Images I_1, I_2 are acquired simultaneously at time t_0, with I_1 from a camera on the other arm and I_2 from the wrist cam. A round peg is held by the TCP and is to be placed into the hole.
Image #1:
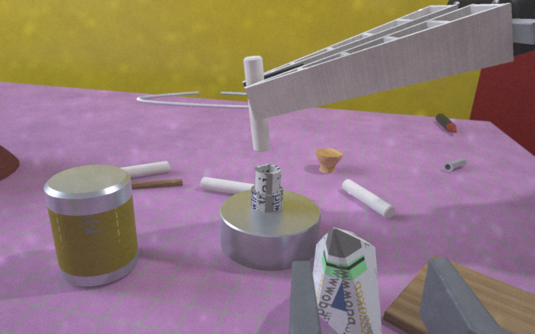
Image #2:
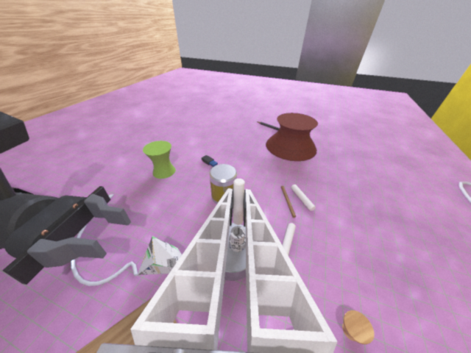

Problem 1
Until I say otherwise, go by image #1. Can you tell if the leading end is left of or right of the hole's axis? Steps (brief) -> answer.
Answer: Leading end at (262, 149), hole at (267, 168)
Gap along the axis ≈ 12.4 mm
Pushed straight in, it lands at (261, 169)
Its miss has a component of 6.5 px left
Scale that way ≈ 1.71 px/mm
Offset = 6.5 / 1.71 = 3.8 mm
Answer: left

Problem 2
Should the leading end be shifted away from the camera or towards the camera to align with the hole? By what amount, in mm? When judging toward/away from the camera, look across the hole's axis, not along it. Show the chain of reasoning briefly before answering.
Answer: Image #1: leading end at (262, 149), hole at (267, 168)
Image #2: leading end at (237, 221), hole at (237, 232)
Let g be the gap along the axis, d the offset away from image #1's camera, and s the offset to the right in image #1
s ≈ -3.8 mm
In image #1 it looks 11.1 mm out along the axis: 0.93 g + 0.37 d = 11.1
In image #2 it looks -0.4 mm across the axis (right is positive): 0.99 d - 0.12 s = -0.4
Solving: g = 12.3 mm, d = -0.9 mm
Answer: away, 0.9 mm

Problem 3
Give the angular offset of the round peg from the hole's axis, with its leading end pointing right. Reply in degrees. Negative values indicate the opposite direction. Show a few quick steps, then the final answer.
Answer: Leading end at (262, 149)
50 mm back along its center line: (252, 60)
If it were straight, that would be at (265, 59)
The difference has a component of 12.0 px left
At about 1.91 px/mm, that's 12.0 / 1.91 = 6.3 mm
Its back end leans asin(6.3 / 50) = 7° that way, so its leading end points right
Answer: 7

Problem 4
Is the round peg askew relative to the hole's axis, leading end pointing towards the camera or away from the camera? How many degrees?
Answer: away, 2°
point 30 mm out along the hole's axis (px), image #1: (269, 119)
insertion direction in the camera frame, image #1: [-0.04, 0.93, 0.37]
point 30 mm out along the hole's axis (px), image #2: (238, 214)
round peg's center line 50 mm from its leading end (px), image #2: (239, 182)
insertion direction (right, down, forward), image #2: [-0.02, 0.76, 0.65]
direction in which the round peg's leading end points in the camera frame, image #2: [-0.01, 0.84, 0.55]
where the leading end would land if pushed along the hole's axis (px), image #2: (237, 228)
